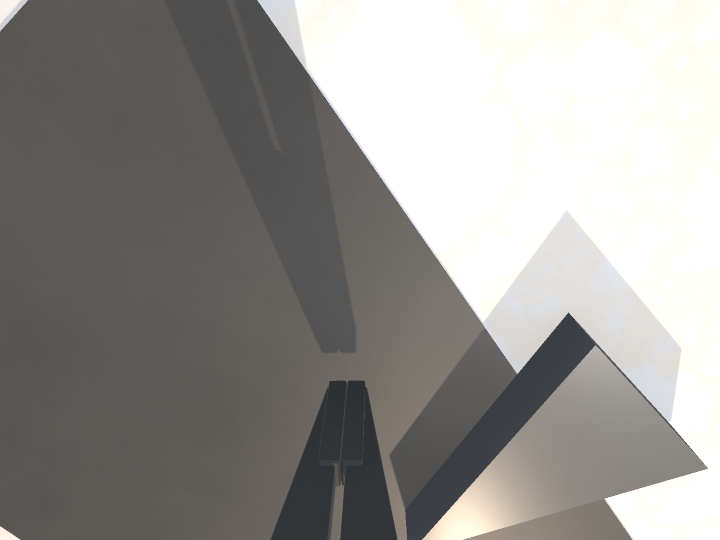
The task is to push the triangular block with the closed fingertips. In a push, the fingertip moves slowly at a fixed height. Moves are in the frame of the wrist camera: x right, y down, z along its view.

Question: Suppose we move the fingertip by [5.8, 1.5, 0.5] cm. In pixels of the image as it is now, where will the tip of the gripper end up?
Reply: [532, 434]

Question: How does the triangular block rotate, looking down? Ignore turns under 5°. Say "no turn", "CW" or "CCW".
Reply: no turn
